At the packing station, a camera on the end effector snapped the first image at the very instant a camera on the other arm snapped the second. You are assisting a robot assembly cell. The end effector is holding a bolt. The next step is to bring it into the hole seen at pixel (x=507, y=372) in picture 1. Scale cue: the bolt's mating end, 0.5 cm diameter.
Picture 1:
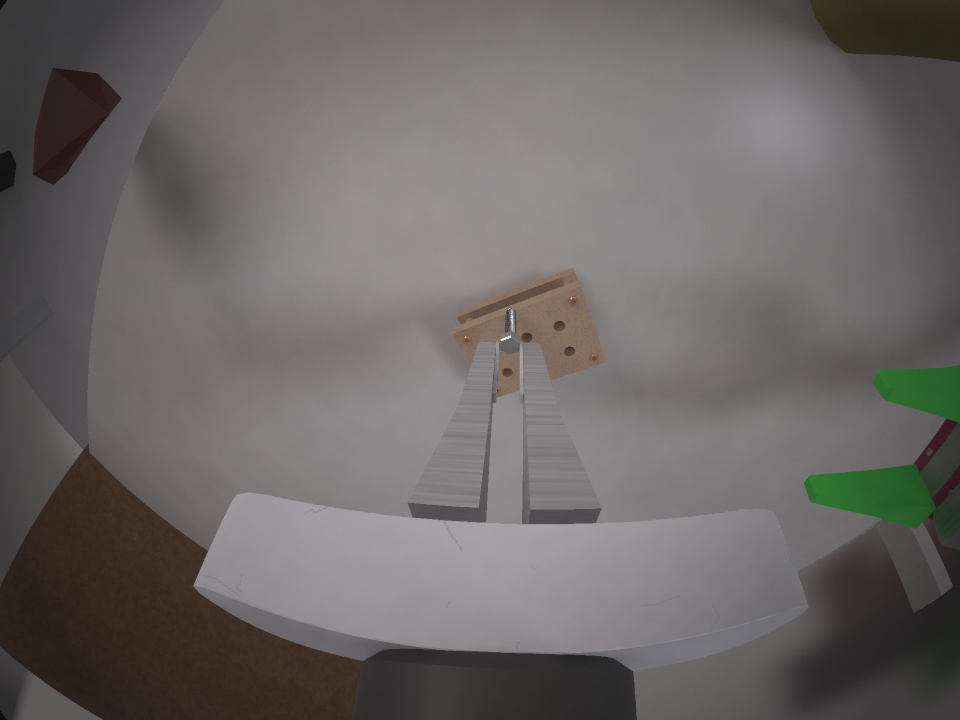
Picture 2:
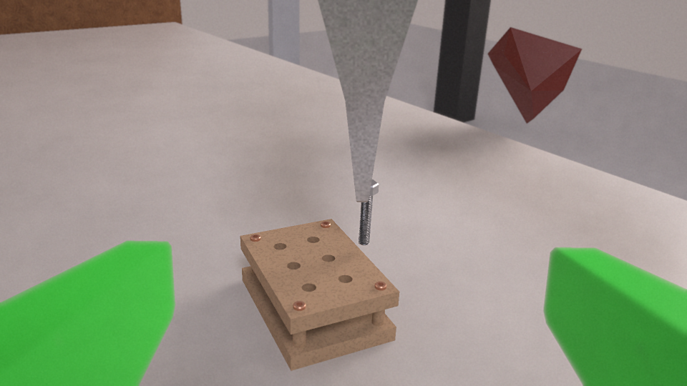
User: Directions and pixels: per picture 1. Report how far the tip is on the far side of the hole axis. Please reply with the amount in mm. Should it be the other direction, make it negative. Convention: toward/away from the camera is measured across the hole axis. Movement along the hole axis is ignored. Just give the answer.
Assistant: -36.6
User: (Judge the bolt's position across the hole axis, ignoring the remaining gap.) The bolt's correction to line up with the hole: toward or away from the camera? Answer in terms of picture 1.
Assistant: Away
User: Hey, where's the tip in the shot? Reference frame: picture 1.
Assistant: [511, 312]
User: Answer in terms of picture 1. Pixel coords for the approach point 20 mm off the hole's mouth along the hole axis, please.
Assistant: [506, 397]
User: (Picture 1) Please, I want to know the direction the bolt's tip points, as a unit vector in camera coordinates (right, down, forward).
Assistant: [0.06, -0.56, 0.83]
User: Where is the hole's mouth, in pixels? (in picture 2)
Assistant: [280, 246]
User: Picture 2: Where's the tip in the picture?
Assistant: [363, 242]
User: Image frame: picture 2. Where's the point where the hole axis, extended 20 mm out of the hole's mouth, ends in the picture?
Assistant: [279, 205]
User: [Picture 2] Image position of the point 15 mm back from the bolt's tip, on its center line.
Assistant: [366, 212]
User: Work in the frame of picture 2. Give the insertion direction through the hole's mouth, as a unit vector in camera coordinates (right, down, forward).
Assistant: [-0.03, 0.90, 0.43]
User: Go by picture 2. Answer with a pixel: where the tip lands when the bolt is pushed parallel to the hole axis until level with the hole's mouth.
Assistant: [363, 249]
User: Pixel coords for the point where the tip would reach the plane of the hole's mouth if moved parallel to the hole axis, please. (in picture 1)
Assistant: [511, 309]
